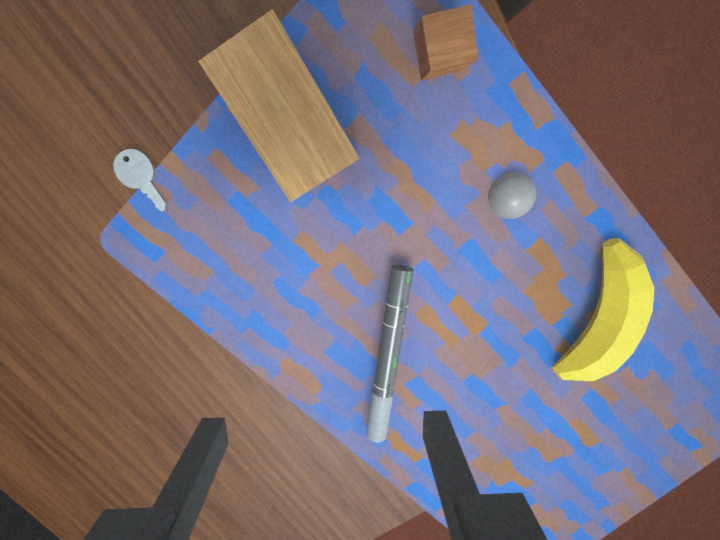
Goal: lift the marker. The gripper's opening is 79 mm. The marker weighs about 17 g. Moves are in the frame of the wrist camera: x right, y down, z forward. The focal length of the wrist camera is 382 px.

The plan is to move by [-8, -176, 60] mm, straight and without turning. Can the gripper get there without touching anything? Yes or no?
No

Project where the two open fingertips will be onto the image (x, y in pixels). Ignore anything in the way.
[250, 68] and [391, 68]

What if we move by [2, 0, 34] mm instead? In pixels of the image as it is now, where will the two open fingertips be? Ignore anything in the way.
[254, 400] and [415, 395]

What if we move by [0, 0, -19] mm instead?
[208, 452] and [431, 444]

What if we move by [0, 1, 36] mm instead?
[252, 400] and [410, 395]

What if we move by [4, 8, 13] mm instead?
[247, 435] and [427, 428]
